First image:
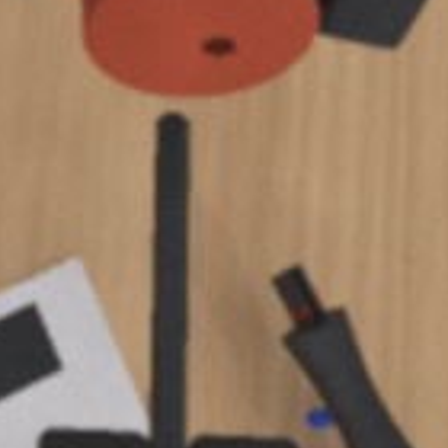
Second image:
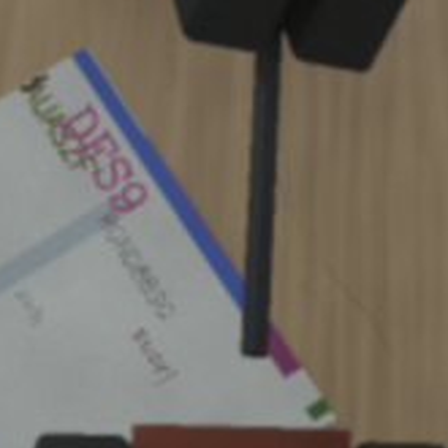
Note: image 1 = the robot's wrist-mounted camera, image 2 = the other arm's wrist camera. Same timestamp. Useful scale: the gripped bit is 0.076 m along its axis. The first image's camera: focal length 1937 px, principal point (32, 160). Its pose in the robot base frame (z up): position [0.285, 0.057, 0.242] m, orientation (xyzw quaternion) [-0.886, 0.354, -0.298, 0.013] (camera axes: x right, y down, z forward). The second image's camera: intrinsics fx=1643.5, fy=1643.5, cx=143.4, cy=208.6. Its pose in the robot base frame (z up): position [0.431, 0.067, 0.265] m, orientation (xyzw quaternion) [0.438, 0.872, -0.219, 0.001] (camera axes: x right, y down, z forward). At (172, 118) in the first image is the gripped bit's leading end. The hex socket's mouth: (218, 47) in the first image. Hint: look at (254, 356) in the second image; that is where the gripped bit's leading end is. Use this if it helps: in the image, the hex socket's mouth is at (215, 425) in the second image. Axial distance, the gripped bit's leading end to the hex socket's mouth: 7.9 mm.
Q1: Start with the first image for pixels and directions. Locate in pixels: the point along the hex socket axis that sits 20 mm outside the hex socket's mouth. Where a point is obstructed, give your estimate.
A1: (232, 214)

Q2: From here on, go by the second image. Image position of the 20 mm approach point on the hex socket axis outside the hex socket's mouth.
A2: (219, 246)

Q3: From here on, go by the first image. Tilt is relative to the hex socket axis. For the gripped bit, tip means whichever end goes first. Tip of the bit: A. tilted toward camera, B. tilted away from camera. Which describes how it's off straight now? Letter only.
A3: A

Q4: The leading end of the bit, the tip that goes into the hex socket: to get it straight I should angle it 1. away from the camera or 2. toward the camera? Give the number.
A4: 1

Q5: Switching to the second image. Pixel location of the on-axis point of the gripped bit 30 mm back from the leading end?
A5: (266, 102)

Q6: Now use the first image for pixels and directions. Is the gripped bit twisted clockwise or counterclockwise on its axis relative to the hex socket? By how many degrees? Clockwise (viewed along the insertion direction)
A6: Hard to tell from this view: somewhere between 4.0 degrees counterclockwise and 41.0 degrees counterclockwise. I'd look again from closer, or from another side.

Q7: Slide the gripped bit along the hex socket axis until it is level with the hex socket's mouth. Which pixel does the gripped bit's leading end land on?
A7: (168, 55)

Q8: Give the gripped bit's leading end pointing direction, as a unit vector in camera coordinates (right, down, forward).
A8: [0.05, -0.89, 0.46]

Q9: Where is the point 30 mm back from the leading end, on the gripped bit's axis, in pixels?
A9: (168, 397)

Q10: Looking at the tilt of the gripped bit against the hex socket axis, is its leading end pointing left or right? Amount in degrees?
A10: Right, 4.4 degrees

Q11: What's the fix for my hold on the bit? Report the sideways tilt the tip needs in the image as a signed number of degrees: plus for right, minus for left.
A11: -4.4°

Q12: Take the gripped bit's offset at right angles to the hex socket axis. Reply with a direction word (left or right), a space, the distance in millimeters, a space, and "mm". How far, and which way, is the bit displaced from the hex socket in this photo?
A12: left 5.2 mm

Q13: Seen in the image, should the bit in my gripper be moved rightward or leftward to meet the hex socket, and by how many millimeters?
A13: Rightward, 5.2 mm

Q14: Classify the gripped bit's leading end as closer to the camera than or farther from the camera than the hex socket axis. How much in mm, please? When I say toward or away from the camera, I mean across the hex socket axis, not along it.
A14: Farther, 0.6 mm

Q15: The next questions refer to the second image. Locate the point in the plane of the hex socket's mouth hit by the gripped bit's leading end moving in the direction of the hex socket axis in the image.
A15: (253, 426)

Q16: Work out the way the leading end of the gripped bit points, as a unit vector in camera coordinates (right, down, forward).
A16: [-0.06, 0.97, -0.23]
